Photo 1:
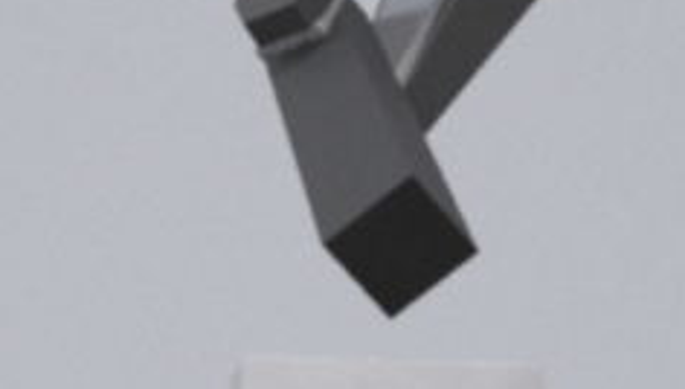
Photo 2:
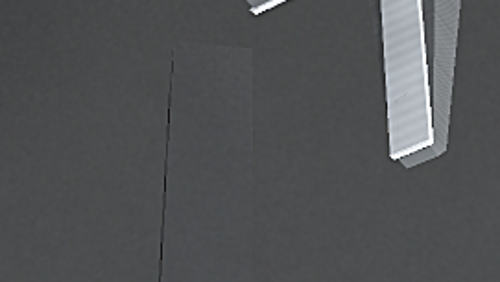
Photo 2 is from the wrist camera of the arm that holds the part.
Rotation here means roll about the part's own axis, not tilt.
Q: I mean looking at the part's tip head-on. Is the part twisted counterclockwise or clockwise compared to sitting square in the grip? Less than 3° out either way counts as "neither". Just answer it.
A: Counterclockwise

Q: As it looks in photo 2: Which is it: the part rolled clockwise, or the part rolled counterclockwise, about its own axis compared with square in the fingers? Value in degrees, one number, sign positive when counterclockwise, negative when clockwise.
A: -8
